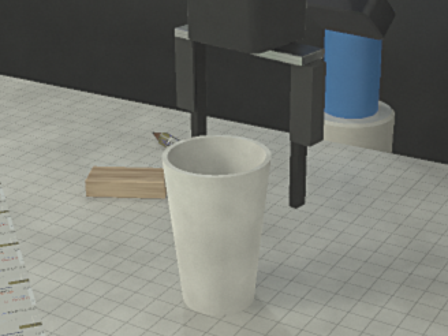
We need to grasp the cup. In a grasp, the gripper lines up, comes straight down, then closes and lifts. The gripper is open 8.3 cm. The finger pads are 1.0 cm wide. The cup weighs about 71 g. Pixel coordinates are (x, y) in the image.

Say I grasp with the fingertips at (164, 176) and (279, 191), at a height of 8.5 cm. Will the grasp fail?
No.
